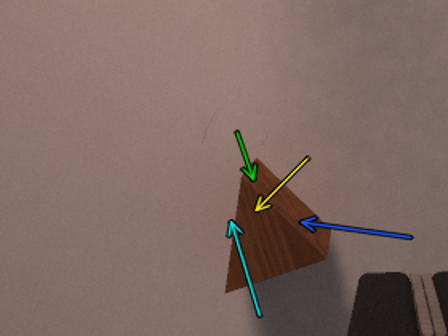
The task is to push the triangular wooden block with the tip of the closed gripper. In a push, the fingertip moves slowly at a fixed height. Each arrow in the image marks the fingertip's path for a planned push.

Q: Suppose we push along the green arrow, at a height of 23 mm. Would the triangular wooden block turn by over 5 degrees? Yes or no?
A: No
